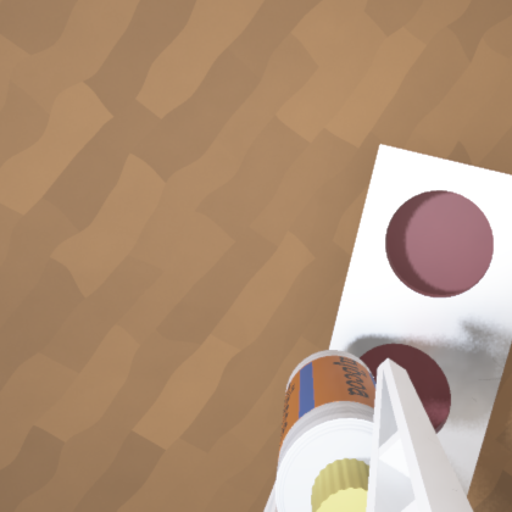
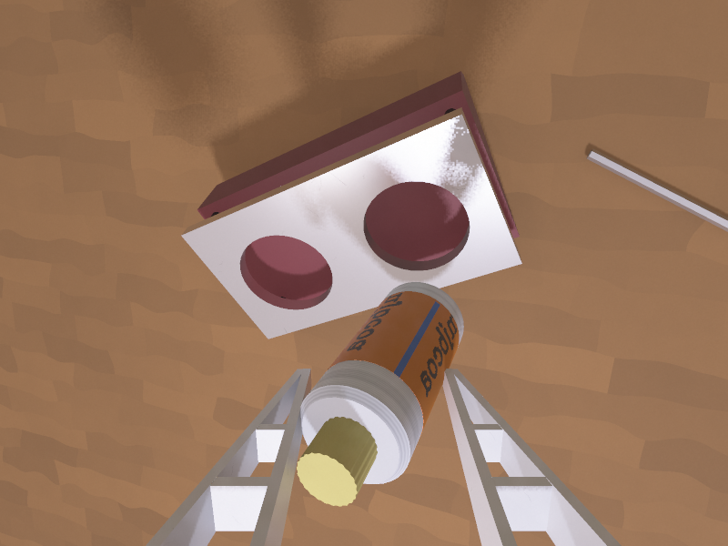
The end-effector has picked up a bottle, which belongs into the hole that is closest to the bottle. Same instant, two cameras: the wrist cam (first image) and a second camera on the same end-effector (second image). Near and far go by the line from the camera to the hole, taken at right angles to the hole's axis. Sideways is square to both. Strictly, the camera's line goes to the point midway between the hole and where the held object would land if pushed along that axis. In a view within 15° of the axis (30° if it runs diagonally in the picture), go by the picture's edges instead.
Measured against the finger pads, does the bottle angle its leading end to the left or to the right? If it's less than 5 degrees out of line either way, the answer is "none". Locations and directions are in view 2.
Right

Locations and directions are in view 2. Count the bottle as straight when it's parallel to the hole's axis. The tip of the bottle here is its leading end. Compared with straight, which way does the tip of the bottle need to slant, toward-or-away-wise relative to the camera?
Toward the camera

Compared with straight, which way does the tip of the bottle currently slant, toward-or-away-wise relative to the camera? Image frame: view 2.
Away from the camera

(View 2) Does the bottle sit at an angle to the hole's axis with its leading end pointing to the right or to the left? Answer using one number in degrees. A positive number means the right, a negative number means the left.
15

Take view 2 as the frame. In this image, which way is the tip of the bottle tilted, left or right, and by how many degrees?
Right, 15 degrees

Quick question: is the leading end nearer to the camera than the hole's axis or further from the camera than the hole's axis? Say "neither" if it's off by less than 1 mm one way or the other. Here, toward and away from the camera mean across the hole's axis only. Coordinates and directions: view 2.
Further

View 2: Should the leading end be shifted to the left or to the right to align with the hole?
Left

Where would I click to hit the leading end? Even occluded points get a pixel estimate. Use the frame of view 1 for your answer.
(331,393)

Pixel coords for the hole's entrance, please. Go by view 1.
(397,395)

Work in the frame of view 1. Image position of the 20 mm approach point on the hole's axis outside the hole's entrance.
(388,418)

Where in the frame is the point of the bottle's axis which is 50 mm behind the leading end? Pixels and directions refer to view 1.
(342,465)

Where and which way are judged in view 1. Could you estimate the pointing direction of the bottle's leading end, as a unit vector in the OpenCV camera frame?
[-0.10, 0.00, 1.00]

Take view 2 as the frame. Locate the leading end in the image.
(423,318)

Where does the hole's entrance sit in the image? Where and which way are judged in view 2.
(415,229)

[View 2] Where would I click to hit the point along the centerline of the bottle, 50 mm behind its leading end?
(368,409)

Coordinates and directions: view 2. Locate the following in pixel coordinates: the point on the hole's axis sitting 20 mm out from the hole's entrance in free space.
(412,261)

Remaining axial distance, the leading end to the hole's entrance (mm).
26.3 mm

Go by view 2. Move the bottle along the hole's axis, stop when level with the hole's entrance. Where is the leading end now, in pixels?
(425,271)

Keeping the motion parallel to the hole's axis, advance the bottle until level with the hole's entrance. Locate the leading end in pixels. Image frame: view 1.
(350,366)

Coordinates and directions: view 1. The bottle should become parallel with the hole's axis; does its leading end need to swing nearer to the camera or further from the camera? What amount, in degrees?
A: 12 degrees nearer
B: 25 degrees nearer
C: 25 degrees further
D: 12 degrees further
A

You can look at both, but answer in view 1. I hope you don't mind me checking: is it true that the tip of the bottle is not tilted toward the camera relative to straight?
Yes

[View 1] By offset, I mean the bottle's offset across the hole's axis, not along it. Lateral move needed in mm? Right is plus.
20.2 mm
